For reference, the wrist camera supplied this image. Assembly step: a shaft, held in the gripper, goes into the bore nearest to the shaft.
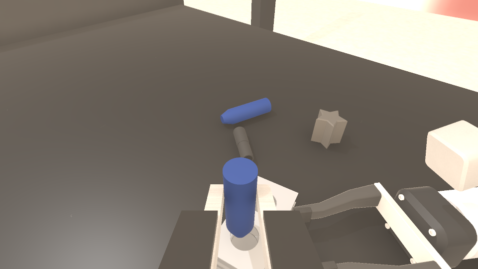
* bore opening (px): [244, 236]
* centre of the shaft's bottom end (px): [239, 231]
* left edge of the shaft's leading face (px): [232, 230]
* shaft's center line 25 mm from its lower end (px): [240, 214]
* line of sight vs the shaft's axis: 28°
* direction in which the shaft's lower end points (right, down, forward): [0.00, 0.76, 0.66]
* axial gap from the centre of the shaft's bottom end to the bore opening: 0 mm
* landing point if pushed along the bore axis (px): [239, 231]
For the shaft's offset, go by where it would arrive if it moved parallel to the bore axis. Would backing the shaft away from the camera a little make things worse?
Yes
